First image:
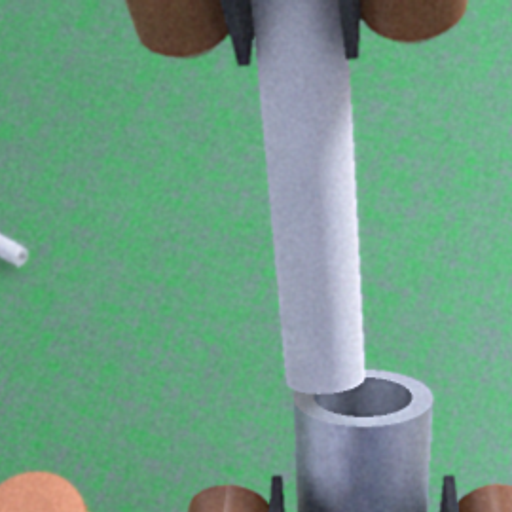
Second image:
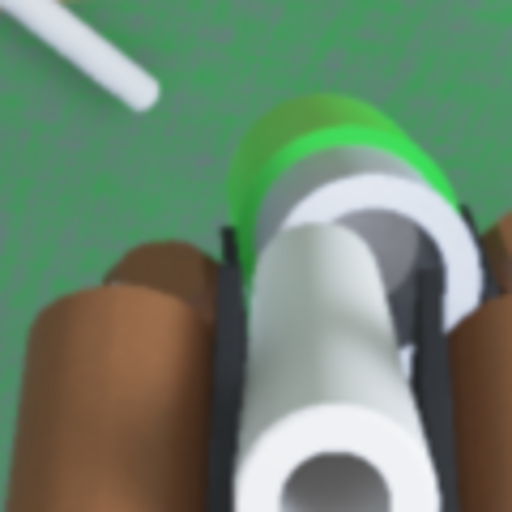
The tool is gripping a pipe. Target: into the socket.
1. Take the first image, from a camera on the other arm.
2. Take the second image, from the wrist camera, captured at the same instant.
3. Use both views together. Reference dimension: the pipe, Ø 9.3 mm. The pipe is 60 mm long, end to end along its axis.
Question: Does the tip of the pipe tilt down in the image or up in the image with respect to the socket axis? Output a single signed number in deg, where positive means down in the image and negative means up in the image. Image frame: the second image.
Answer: +1

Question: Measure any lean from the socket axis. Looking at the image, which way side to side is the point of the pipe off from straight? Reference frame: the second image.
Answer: Right

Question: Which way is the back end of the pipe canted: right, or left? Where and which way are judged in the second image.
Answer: It's canted left.

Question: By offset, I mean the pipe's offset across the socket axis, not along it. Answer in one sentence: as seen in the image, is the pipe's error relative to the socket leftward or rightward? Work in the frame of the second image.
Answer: Its error is leftward.

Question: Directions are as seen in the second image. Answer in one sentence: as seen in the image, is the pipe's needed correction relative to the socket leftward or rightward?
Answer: Its needed correction is rightward.

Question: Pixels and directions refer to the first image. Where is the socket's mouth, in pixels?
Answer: (363, 396)

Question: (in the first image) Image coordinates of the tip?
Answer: (325, 378)

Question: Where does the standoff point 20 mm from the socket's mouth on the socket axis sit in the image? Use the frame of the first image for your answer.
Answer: (364, 225)

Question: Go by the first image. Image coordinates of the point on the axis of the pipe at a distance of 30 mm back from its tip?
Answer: (306, 106)

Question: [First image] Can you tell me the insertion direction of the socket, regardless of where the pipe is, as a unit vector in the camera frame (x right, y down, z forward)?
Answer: [0.01, 0.89, 0.46]

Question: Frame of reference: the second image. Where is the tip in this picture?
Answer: (316, 282)

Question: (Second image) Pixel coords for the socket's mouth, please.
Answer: (372, 282)

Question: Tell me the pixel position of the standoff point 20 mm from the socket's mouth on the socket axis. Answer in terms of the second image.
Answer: (402, 337)

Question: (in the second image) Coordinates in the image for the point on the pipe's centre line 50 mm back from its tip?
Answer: (330, 449)

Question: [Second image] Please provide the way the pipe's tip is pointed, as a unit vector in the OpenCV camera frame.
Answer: [-0.01, -0.13, 0.99]

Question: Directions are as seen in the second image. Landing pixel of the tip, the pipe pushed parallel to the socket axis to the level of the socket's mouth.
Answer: (314, 277)

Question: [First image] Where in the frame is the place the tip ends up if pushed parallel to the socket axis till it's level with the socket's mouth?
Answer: (325, 393)

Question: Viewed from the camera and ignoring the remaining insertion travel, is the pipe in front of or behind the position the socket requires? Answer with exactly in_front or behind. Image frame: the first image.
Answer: behind
